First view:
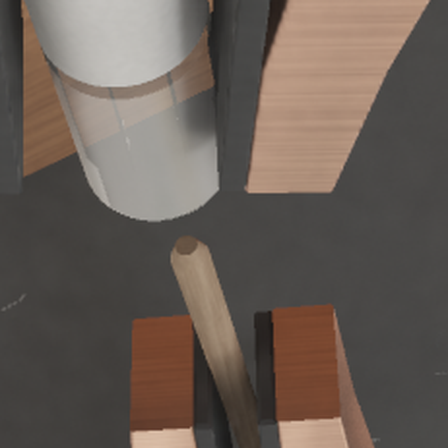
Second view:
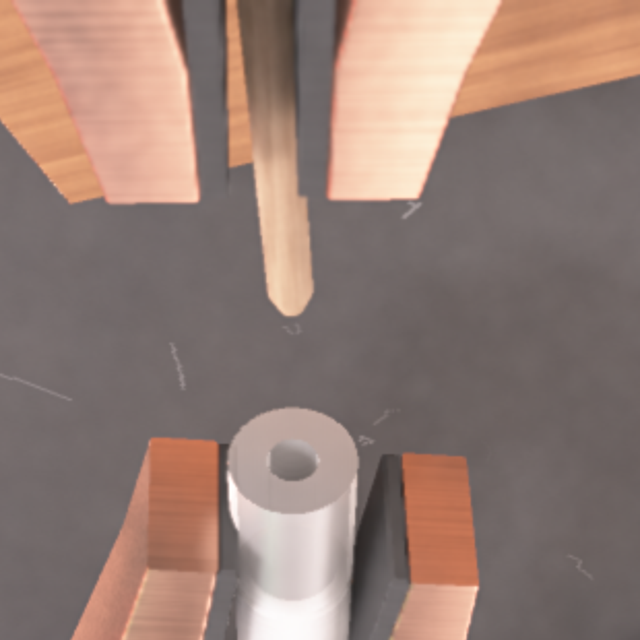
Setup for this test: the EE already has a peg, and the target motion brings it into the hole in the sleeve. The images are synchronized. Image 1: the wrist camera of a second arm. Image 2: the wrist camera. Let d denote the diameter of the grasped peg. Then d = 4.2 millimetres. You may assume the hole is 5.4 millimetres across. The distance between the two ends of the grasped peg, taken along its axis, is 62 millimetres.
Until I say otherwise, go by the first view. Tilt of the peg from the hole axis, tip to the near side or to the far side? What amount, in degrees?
4° to the far side
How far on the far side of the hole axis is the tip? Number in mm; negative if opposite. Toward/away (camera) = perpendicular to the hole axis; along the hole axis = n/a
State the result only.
+1.9
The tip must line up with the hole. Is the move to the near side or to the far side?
Near side
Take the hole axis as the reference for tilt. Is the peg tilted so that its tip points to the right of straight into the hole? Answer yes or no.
no
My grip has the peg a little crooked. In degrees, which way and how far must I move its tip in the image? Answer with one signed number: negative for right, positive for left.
-2°
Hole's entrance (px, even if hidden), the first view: (158, 153)
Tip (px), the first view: (186, 245)
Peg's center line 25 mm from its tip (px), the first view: (221, 349)
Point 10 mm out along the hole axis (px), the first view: (171, 204)
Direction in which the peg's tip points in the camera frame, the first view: [-0.17, -0.37, -0.91]
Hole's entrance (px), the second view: (292, 460)
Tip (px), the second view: (291, 306)
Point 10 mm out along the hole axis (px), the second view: (292, 402)
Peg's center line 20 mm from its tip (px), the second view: (278, 163)
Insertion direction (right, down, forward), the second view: [-0.01, 0.56, 0.83]
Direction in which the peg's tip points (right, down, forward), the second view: [0.04, 0.51, 0.86]
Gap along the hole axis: 22.6 mm
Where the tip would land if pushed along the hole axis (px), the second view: (292, 445)
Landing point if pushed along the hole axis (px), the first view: (158, 134)
